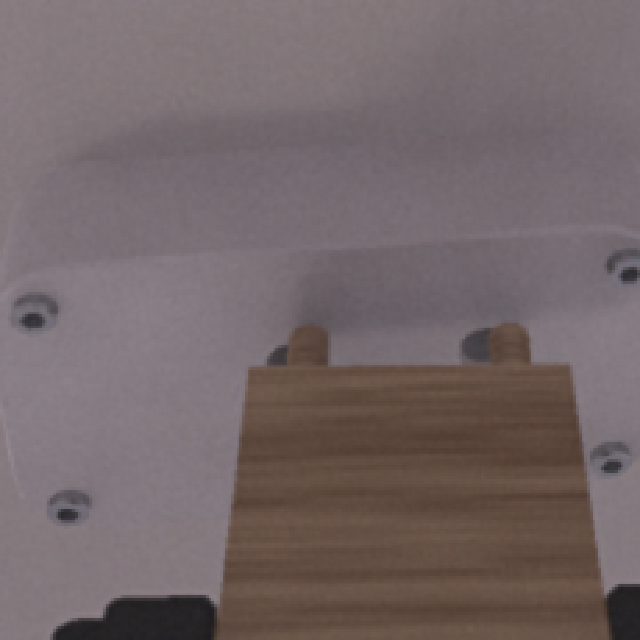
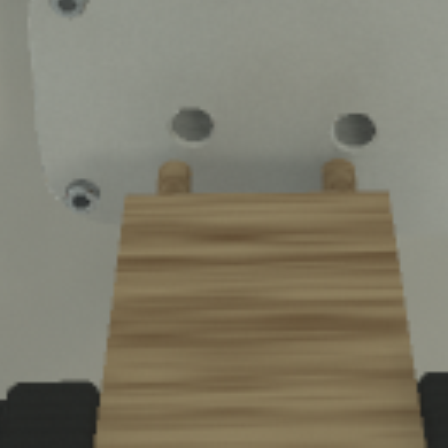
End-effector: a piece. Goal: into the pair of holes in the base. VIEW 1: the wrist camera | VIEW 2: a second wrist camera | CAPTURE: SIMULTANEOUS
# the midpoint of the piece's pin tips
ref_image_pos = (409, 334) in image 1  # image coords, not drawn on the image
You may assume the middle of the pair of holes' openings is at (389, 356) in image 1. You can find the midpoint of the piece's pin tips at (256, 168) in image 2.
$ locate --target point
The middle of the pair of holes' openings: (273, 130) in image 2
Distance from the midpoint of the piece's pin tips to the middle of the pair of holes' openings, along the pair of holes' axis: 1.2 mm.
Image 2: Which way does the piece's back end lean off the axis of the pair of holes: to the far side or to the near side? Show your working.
Tip at (256, 168)
30 mm back along its center line: (259, 421)
If it were straight, that would be at (238, 407)
The difference has a component of 13.1 px to the far side
At about 7.38 px/mm, that's 13.1 / 7.38 = 1.8 mm
Its back end leans asin(1.8 / 30) = 3° that way, so its tip points to the near side
Answer: Far side
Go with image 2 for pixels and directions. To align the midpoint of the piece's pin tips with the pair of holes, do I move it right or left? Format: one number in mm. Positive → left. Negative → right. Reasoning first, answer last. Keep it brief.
Tip at (256, 168), pair of holes at (273, 130)
Gap along the axis ≈ 1.2 mm
Pushed straight in, it lands at (257, 160)
Its miss has a component of 13.5 px left
Scale that way ≈ 7.96 px/mm
Offset = 13.5 / 7.96 = 1.7 mm
Answer: -1.7
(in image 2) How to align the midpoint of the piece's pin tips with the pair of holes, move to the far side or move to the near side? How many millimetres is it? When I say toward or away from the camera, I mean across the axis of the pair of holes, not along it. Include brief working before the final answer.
Image 2: tip at (256, 168), pair of holes at (273, 130)
Image 1: tip at (409, 334), pair of holes at (389, 356)
Let g be the gap along the axis, d the offset away from image 2's camera, and s the offset to the right in image 2
s ≈ -1.7 mm
In image 2 it looks 4.4 mm out along the axis: 0.68 g + 0.73 d + 0.01 s = 4.4
In image 1 it looks -1.8 mm out along the axis: 0.79 g - 0.6 d - 0.06 s = -1.8
Solving: g = 1.3 mm, d = 4.9 mm
Answer: 4.9 mm to the near side
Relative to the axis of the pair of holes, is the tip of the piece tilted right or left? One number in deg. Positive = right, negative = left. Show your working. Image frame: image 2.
Tip at (256, 168)
30 mm back along its center line: (259, 421)
If it were straight, that would be at (238, 407)
The difference has a component of 21.4 px right
At about 10.12 px/mm, that's 21.4 / 10.12 = 2.1 mm
Its back end leans asin(2.1 / 30) = 4° that way, so its tip points left
Answer: -4
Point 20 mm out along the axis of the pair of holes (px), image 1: (403, 553)
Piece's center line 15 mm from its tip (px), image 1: (410, 471)
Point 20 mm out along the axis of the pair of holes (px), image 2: (264, 271)
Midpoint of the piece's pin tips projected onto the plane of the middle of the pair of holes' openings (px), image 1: (408, 323)
